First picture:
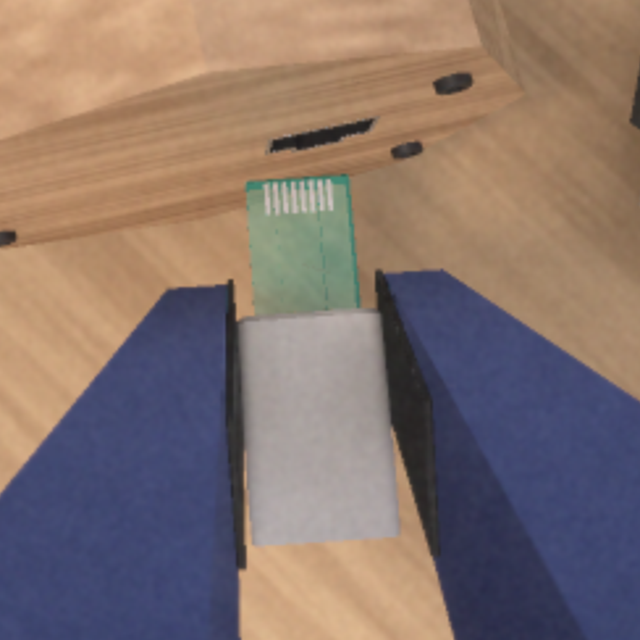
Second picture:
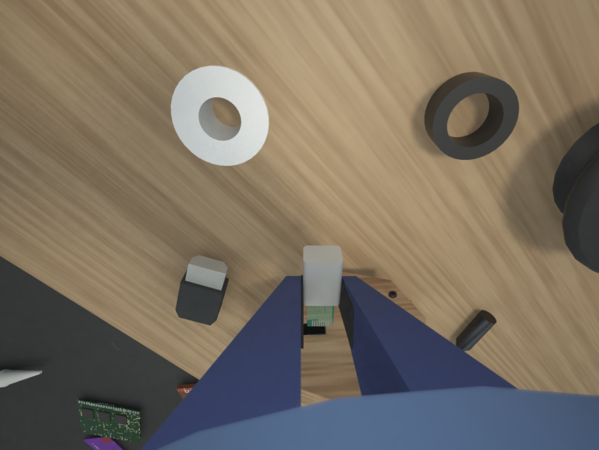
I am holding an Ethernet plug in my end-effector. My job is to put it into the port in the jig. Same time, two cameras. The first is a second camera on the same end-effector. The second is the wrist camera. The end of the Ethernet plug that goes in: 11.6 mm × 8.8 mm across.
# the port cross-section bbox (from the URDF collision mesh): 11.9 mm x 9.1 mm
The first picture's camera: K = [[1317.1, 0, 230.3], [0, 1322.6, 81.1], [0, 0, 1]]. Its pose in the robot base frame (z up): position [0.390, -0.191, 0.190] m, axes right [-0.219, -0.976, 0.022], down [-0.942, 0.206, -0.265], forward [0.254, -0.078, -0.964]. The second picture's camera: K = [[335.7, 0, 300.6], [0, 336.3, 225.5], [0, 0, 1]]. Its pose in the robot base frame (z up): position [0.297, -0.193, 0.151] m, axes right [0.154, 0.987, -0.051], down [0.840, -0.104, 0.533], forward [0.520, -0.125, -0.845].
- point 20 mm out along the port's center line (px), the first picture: (363, 307)
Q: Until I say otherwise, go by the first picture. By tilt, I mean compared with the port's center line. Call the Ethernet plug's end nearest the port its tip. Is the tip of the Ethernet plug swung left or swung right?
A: It's swung right.
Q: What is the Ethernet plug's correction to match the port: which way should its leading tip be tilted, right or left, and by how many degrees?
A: Left, 9 degrees
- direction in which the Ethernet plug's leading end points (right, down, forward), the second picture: [0.00, 0.85, 0.52]
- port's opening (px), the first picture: (321, 135)
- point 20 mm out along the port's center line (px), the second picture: (306, 297)
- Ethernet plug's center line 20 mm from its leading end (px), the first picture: (310, 362)
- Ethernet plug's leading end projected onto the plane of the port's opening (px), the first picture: (286, 143)
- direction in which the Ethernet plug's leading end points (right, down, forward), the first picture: [-0.07, -0.97, 0.25]
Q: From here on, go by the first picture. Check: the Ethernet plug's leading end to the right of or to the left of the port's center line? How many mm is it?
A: 4 mm left
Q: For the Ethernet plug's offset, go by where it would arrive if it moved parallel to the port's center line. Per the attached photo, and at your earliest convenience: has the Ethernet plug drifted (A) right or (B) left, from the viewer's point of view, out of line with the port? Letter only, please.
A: B
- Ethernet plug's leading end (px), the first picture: (296, 182)
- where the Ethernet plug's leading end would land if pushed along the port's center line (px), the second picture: (321, 327)
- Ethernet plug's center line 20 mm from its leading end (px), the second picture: (321, 288)
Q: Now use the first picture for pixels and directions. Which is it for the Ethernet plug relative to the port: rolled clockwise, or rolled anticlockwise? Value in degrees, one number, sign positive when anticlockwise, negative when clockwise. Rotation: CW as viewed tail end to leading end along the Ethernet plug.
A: 3
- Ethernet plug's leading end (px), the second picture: (319, 321)
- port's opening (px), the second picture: (312, 328)
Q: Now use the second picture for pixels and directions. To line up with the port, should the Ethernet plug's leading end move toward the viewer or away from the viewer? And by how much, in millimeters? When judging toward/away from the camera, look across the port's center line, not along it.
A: 1 mm away
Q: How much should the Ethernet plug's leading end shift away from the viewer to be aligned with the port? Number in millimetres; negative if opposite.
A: 1
